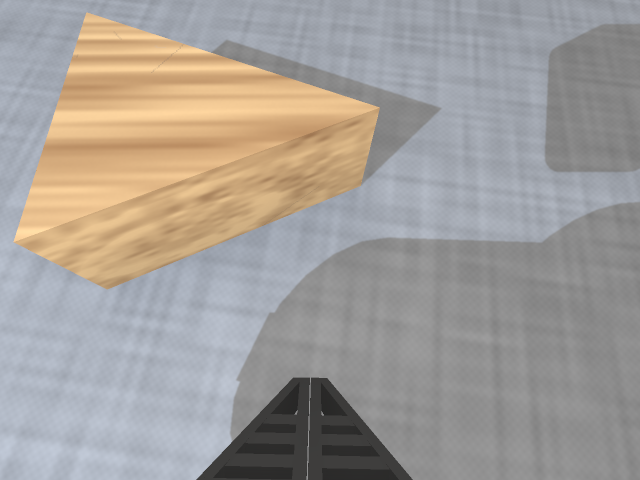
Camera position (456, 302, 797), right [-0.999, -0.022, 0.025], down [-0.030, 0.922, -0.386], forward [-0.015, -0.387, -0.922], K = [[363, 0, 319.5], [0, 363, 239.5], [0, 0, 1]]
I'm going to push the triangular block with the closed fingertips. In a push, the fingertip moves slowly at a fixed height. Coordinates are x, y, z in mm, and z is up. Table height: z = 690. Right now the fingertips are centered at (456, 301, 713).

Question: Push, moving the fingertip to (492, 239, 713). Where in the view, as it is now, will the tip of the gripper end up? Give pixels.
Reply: (187, 147)

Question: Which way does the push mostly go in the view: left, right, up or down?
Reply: up

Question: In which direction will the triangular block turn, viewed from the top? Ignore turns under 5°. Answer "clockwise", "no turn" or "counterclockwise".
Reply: no turn

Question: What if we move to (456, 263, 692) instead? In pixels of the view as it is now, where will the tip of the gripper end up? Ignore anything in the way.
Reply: (314, 255)

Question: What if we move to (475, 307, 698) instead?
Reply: (232, 412)

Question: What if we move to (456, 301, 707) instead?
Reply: (309, 389)

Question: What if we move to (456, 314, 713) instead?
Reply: (308, 456)
